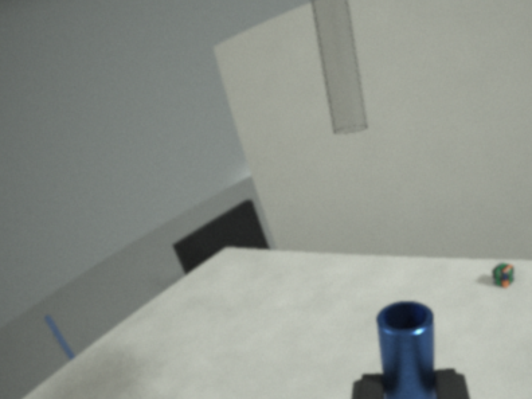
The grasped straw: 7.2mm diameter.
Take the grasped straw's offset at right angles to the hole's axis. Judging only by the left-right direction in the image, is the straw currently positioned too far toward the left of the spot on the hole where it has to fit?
Yes
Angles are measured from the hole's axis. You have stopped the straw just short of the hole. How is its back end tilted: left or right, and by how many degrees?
Left, 3.2°
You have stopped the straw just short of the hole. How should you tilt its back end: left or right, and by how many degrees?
Right, 3.2°
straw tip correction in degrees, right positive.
-3.2
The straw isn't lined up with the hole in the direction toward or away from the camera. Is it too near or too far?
Too near
